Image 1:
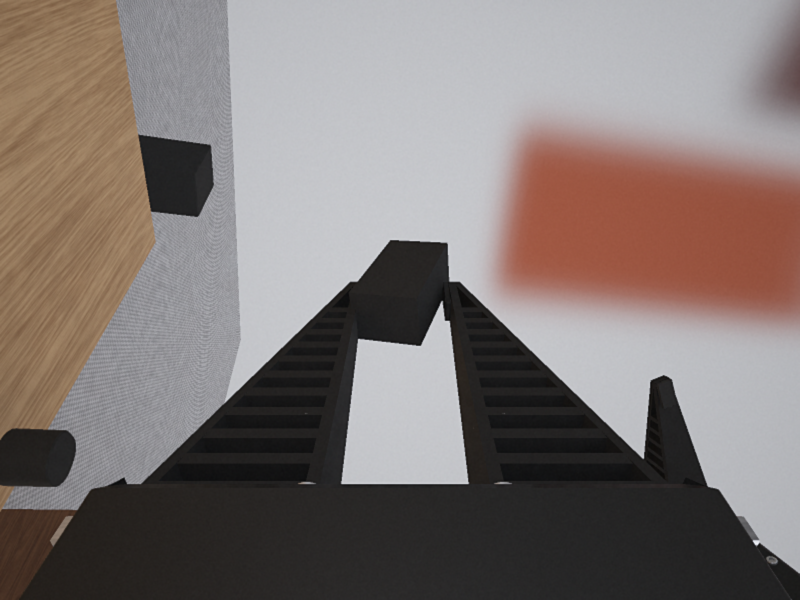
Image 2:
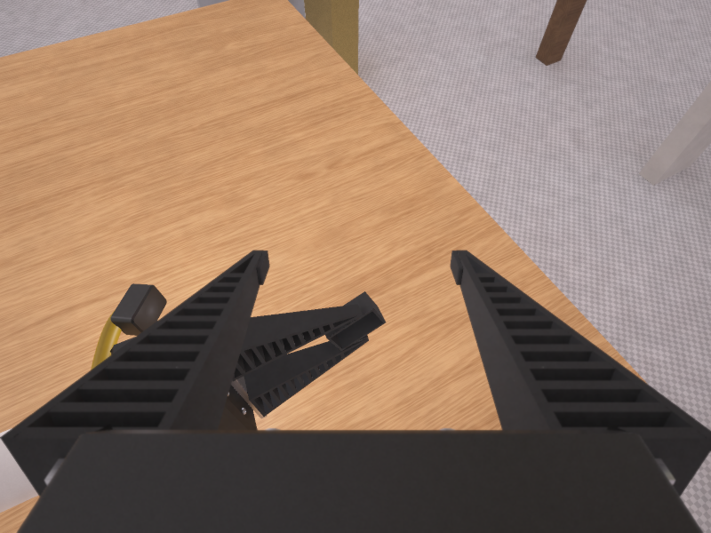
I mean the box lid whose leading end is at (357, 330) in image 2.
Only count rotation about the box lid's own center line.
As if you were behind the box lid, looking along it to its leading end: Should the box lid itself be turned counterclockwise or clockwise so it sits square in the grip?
Counterclockwise
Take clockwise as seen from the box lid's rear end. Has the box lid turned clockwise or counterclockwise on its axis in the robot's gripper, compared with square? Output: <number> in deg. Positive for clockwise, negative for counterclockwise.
18
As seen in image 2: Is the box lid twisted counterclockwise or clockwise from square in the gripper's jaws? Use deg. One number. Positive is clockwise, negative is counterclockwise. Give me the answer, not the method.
-18
